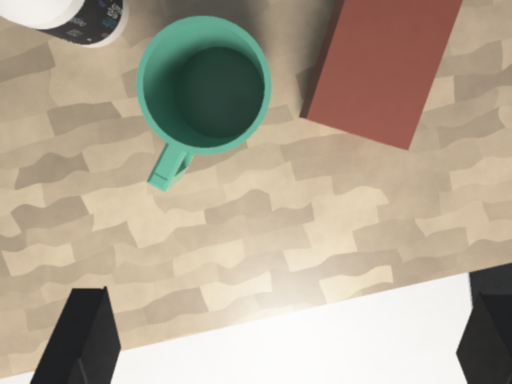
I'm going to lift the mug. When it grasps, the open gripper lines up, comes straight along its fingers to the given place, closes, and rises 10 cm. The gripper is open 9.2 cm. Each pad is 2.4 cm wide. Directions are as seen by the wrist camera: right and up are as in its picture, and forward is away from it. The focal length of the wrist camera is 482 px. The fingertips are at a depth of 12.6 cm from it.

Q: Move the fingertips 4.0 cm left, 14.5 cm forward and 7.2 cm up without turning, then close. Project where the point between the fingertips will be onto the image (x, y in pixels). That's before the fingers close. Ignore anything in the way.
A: (201, 124)

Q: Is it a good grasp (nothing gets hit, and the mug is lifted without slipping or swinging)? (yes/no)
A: yes

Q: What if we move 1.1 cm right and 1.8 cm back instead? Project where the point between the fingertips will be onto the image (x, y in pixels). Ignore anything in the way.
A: (343, 342)

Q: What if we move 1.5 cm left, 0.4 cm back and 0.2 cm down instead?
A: (231, 332)
